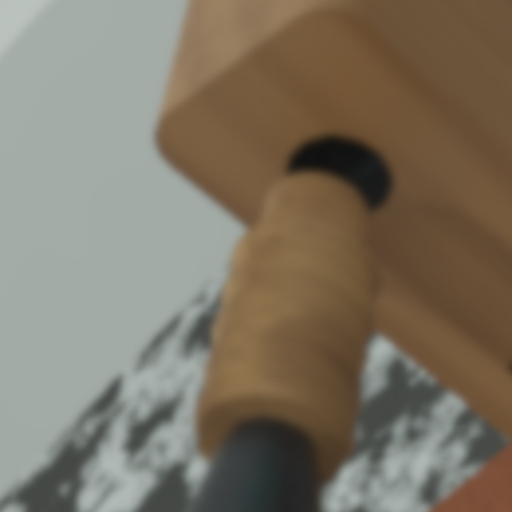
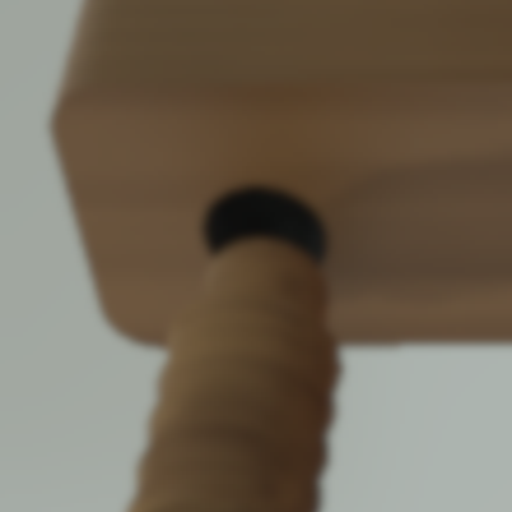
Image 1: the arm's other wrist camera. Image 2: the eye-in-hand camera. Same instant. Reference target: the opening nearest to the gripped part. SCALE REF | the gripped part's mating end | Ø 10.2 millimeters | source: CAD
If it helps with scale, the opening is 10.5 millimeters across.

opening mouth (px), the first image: [340, 177]
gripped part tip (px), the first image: [318, 213]
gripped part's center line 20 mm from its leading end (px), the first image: [290, 355]
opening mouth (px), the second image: [265, 236]
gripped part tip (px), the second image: [269, 286]
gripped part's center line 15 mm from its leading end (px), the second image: [245, 408]
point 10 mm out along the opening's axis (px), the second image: [254, 314]
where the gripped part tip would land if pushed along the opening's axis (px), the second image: [273, 262]
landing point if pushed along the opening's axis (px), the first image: [321, 192]
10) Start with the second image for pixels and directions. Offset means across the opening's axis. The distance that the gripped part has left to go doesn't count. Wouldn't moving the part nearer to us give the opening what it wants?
Yes
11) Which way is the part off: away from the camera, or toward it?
away
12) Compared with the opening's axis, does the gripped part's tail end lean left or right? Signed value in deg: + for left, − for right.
2
